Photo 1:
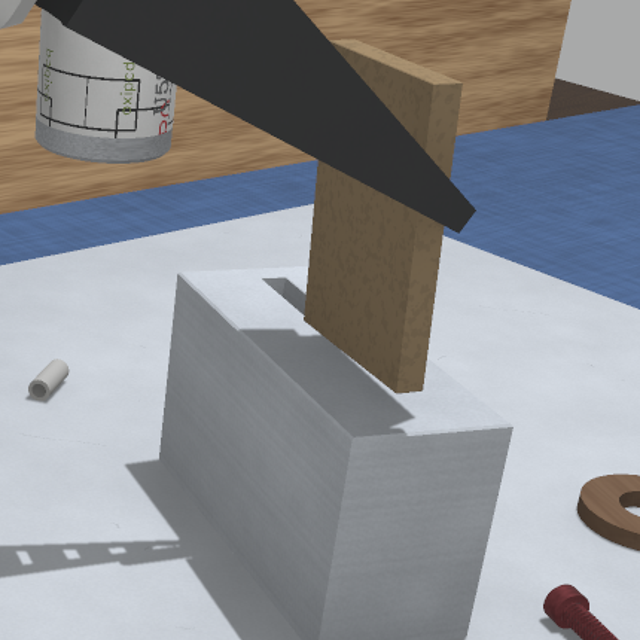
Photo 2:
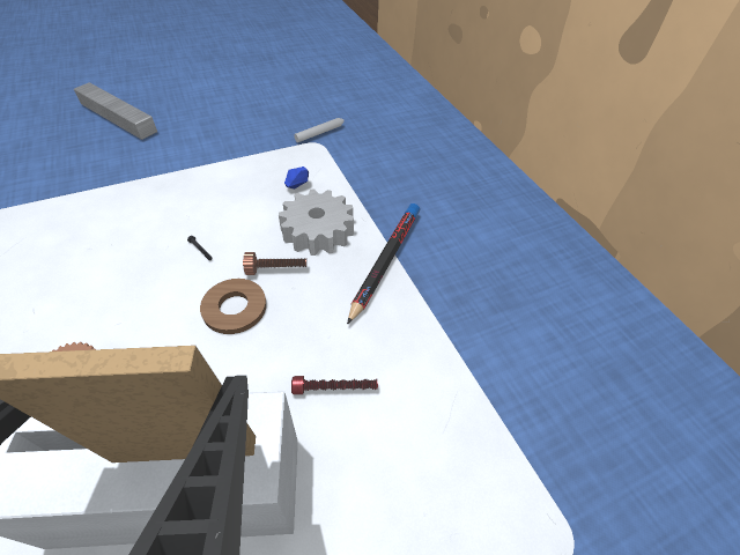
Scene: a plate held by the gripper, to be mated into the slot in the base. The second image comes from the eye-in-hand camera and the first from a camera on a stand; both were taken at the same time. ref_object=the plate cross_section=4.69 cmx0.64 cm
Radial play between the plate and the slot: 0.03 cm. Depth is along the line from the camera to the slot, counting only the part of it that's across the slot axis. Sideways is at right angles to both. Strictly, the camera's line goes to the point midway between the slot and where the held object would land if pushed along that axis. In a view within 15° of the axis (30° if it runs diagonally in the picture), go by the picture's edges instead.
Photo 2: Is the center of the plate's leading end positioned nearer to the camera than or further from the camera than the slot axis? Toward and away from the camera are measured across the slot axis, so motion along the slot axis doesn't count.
nearer
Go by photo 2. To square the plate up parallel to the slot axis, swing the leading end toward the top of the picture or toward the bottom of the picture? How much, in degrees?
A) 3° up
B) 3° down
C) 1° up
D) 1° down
B
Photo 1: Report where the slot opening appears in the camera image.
x=312, y=310
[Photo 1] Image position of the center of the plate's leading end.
x=360, y=354
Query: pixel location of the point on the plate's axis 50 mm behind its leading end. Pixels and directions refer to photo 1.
x=383, y=132
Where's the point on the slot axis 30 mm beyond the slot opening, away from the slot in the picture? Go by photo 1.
x=329, y=193
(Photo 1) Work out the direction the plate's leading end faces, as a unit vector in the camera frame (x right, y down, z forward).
[-0.03, 0.89, 0.46]
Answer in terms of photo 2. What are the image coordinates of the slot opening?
x=81, y=438
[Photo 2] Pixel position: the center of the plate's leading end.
x=185, y=449
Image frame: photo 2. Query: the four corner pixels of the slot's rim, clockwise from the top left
x=15, y=432, x=153, y=425, x=148, y=445, x=5, y=452
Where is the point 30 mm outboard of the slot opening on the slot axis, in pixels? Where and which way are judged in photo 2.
x=33, y=403
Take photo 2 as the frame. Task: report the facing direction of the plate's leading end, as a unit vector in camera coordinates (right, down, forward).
[0.00, 0.61, 0.79]
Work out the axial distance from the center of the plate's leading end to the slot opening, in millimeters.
5 mm
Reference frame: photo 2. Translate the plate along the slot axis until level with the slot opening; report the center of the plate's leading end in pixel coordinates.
x=189, y=454
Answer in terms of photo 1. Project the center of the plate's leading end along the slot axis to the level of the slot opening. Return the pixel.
x=356, y=373
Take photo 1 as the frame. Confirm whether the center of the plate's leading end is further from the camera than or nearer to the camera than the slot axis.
nearer
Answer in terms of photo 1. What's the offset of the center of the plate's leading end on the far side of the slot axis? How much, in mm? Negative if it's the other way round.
-37
